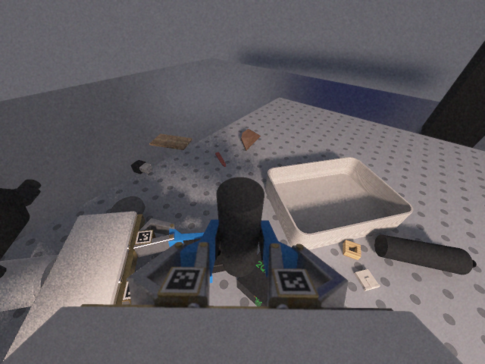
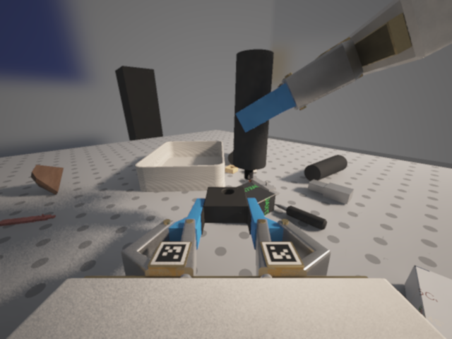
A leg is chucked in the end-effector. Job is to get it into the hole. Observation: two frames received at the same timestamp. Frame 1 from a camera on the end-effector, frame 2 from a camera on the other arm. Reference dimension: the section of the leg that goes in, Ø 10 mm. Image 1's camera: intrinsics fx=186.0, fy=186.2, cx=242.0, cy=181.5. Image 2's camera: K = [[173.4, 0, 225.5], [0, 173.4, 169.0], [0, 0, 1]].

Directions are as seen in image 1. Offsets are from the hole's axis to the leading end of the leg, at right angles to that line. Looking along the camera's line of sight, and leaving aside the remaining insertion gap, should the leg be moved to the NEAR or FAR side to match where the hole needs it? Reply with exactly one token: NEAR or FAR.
FAR
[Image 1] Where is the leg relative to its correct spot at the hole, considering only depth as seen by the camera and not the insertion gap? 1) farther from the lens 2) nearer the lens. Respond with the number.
2
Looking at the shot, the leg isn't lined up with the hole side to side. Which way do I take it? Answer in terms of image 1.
Left
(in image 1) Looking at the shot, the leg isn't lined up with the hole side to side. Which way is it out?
Right
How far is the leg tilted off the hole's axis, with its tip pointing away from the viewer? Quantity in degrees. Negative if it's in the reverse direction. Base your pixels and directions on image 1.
0.0
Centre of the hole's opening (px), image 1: [215, 251]
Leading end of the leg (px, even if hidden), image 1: [239, 265]
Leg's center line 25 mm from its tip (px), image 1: [239, 254]
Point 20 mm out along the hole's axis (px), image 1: [214, 242]
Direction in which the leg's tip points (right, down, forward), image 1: [-0.02, 0.72, 0.69]
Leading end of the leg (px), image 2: [248, 178]
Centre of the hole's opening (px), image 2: [227, 191]
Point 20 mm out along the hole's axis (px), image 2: [228, 171]
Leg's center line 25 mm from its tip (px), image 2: [249, 154]
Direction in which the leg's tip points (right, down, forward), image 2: [0.00, 0.93, 0.36]
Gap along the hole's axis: 3.6 mm
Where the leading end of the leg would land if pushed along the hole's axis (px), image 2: [248, 181]
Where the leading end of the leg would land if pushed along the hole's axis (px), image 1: [238, 267]
